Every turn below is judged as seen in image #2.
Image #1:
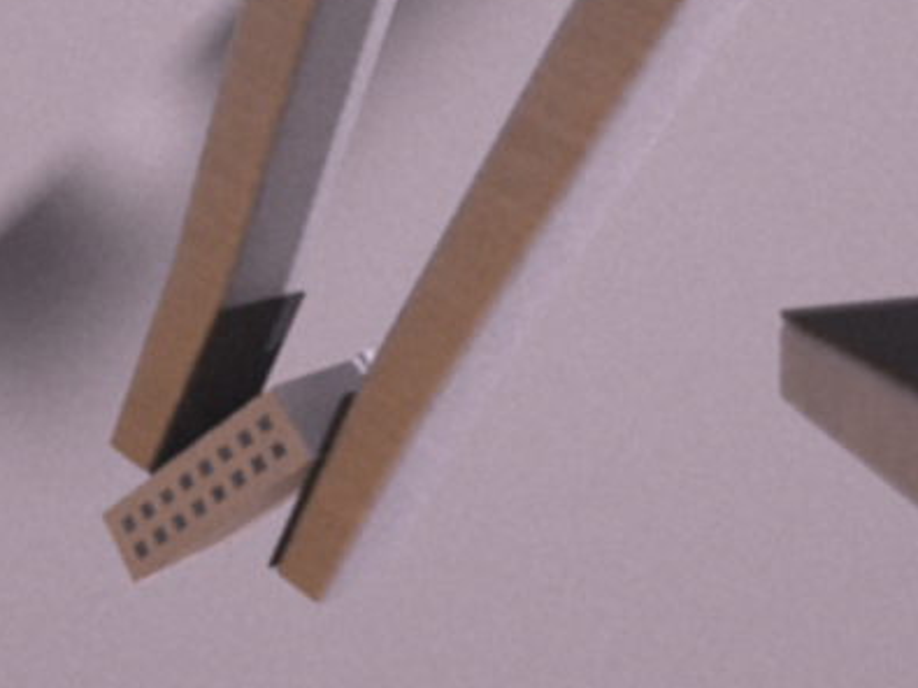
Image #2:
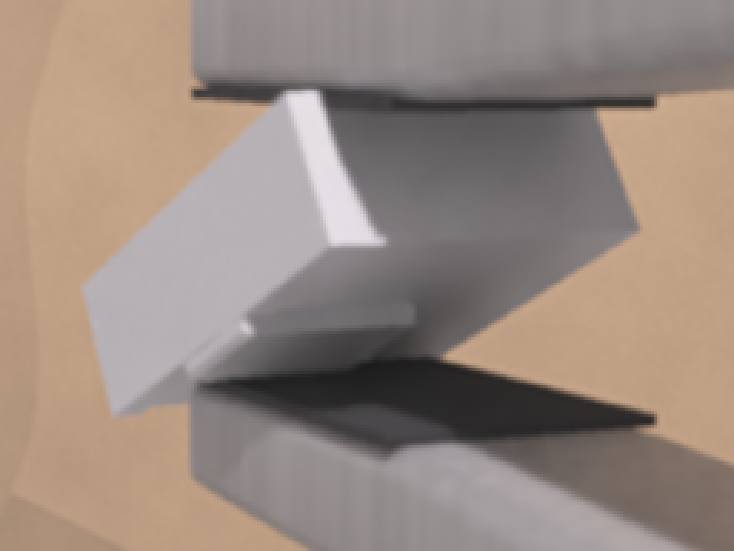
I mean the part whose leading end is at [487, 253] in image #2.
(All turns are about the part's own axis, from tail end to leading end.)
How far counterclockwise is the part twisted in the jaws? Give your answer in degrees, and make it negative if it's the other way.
+29
